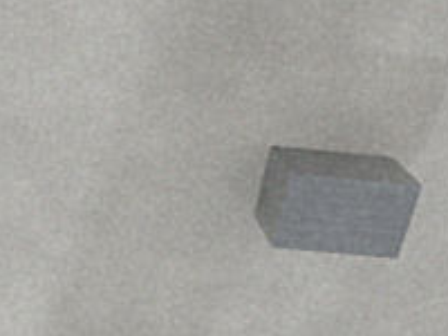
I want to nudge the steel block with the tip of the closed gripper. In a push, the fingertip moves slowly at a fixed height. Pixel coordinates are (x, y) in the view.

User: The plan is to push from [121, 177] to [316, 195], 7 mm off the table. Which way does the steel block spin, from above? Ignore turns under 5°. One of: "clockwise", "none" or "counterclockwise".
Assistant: none
